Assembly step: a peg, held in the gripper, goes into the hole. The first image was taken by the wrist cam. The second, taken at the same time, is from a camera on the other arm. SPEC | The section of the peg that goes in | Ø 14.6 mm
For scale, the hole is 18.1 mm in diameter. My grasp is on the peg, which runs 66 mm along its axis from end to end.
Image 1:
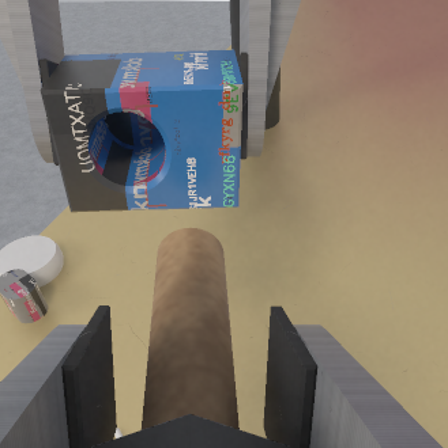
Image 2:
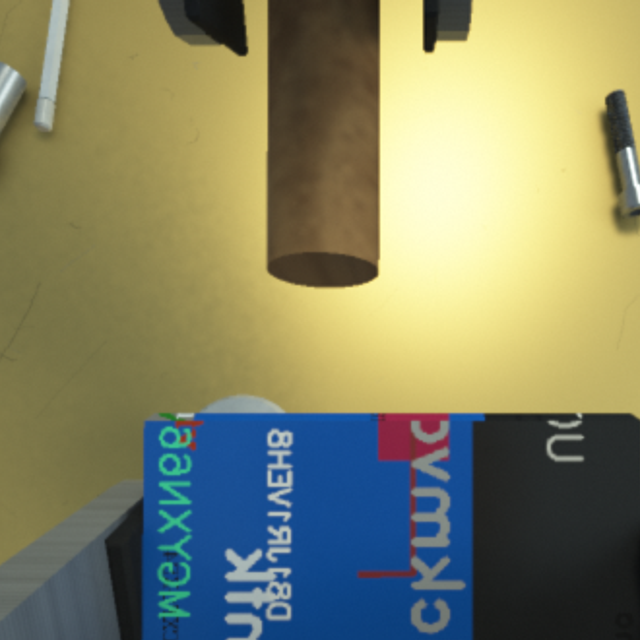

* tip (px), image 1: (190, 256)
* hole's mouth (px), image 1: (126, 153)
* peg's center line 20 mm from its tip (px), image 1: (190, 319)
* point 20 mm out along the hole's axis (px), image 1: (116, 196)
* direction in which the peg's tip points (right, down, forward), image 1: [-0.02, -0.68, 0.73]
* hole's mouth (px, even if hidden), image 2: (441, 426)
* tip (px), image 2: (323, 271)
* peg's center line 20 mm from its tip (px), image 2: (324, 120)
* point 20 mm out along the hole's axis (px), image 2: (440, 243)
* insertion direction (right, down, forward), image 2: [0.00, 1.00, -0.02]
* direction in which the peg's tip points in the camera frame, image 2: [0.00, 1.00, -0.02]
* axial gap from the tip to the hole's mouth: 21 mm
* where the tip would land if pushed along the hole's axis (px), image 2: (323, 435)
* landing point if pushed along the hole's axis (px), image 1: (190, 205)
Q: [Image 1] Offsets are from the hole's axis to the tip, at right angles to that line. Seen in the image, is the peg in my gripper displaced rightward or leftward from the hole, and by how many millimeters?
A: Rightward, 17 mm
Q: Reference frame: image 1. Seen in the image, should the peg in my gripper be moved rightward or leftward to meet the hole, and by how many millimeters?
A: Leftward, 17 mm
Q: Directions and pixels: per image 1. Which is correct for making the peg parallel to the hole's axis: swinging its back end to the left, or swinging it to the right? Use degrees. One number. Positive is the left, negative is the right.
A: 0
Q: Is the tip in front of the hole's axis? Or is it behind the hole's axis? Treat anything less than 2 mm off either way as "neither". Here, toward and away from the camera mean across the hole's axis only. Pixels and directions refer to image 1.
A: behind
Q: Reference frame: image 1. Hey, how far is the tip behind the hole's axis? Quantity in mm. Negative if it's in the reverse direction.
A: 11
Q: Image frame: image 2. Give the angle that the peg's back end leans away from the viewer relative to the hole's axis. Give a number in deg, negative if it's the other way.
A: 0
